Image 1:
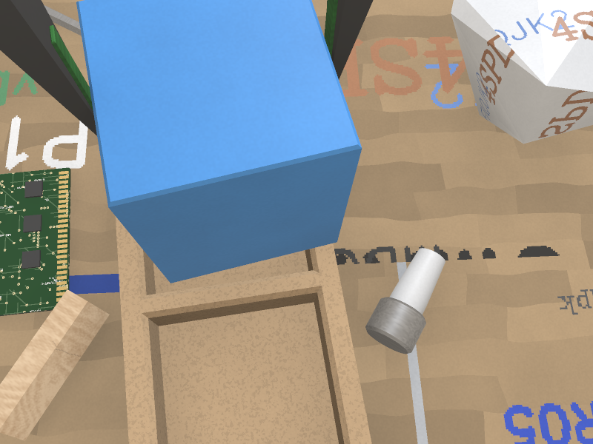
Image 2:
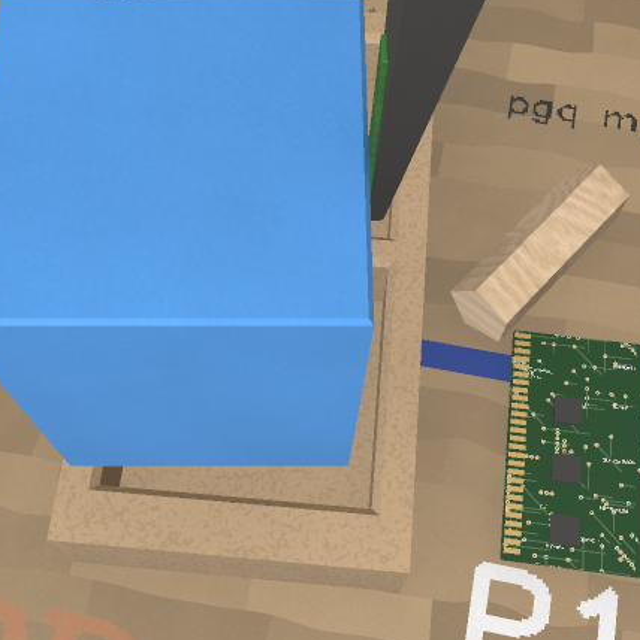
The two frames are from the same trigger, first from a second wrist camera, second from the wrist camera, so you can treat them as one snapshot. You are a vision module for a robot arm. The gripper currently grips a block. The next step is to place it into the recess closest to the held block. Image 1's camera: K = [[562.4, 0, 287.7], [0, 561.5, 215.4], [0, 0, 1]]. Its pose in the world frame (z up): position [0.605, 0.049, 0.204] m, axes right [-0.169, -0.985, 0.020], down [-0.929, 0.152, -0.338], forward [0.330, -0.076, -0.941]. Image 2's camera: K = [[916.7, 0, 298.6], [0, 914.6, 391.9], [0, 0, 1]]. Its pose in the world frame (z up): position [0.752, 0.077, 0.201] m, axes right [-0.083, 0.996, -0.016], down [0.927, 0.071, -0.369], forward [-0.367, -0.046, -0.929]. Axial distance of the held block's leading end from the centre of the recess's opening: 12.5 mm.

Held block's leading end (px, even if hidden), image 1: (236, 187)
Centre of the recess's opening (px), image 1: (220, 203)
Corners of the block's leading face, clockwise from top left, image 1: (145, 137), (292, 104), (334, 241), (172, 281)
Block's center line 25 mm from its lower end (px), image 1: (228, 152)
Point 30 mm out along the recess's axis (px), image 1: (211, 167)
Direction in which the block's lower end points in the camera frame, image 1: [0.00, 0.35, 0.94]
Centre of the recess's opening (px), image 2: (249, 368)
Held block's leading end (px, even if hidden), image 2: (214, 340)
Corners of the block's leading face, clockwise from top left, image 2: (96, 228), (340, 228), (344, 463), (75, 463)
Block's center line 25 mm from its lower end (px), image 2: (201, 282)
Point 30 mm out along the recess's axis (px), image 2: (238, 303)
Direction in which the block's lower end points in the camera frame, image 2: [0.00, 0.35, 0.94]
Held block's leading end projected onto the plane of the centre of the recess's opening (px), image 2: (220, 365)
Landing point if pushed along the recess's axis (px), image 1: (238, 201)

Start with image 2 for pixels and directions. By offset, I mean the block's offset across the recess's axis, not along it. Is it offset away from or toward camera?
Away

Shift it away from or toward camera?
Toward

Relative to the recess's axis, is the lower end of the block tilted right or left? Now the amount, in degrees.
1 deg left

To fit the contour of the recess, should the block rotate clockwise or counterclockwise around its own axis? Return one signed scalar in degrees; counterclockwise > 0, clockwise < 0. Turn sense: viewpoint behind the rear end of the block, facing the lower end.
-5

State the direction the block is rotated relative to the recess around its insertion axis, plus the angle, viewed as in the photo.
counterclockwise, 5°

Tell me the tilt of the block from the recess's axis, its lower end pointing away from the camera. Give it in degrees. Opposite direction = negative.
+1

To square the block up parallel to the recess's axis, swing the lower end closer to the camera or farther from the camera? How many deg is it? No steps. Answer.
1 deg closer

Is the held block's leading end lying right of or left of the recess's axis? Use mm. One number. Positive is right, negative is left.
-6.0

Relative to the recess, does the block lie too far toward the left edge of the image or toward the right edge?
It lies too far toward the left edge.

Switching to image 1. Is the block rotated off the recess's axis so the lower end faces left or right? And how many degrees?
1 deg right

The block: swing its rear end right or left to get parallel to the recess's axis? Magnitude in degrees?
1 deg right

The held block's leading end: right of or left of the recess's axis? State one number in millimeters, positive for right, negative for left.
+6.3

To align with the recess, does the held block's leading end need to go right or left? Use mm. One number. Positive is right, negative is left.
-6.3
